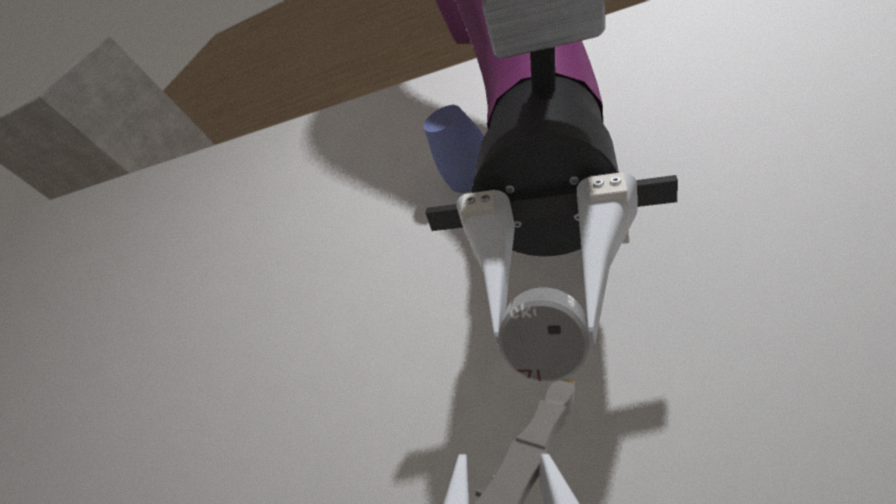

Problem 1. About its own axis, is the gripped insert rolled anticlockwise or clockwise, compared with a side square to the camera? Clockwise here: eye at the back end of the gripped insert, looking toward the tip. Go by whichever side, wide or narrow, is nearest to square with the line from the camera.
Anticlockwise

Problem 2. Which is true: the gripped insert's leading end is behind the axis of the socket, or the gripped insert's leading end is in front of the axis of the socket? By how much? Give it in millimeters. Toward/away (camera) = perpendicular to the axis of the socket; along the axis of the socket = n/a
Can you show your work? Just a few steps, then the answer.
Tip at [570, 380], socket at [554, 330]
Gap along the axis ≈ 27.3 mm
Pushed straight in, it lands at [571, 344]
Its miss has a component of 12.9 px away from the viewer
Scale that way ≈ 2.35 px/mm
Offset = 12.9 / 2.35 = 5.5 mm
Answer: Behind, 5.5 mm

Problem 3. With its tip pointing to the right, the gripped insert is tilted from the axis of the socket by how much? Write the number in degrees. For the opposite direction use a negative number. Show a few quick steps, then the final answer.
Tip at [570, 380]
50 mm back along its center line: [517, 473]
If it were straight, that would be at [568, 485]
The difference has a component of 51.4 px to the left
At about 4.11 px/mm, that's 51.4 / 4.11 = 12.5 mm
Its back end leans asin(12.5 / 50) = 14° that way, so its tip points to the right
Answer: 14

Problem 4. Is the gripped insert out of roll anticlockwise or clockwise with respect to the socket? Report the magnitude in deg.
Clockwise, 9°

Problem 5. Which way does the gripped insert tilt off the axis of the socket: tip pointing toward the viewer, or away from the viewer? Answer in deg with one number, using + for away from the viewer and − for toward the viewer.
-1

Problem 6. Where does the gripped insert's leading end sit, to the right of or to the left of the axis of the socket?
Right

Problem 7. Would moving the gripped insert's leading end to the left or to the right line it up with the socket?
Left

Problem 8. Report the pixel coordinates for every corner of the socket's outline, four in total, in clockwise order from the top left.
[547, 326], [560, 325], [561, 334], [548, 334]

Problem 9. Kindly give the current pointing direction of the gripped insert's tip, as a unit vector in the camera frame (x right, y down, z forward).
[0.48, -0.27, 0.84]

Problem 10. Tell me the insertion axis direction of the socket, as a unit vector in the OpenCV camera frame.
[0.25, -0.28, 0.93]

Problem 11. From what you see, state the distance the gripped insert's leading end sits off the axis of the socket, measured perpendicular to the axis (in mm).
8.7 mm
